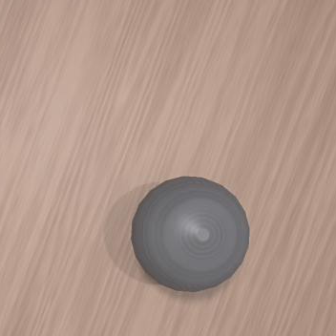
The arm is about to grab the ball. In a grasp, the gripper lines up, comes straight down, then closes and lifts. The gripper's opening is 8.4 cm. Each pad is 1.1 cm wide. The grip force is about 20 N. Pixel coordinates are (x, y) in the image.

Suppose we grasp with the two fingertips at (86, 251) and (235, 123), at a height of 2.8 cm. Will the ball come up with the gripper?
No.
